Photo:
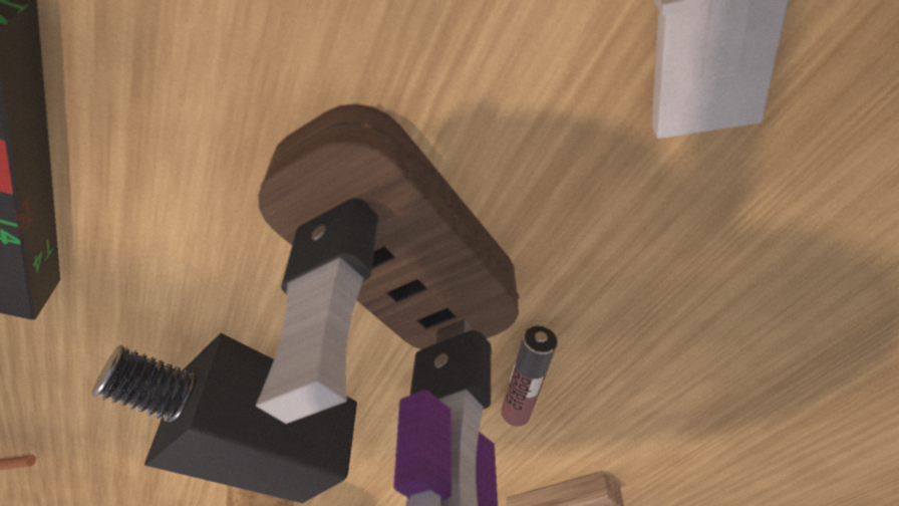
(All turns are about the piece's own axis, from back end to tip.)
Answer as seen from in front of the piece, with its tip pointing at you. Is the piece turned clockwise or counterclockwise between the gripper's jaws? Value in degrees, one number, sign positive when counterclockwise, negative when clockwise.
0
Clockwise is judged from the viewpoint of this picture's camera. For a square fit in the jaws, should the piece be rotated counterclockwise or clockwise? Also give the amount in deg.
0 degrees
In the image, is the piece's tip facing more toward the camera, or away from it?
Away
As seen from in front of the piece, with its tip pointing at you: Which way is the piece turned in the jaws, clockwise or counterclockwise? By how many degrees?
0 degrees
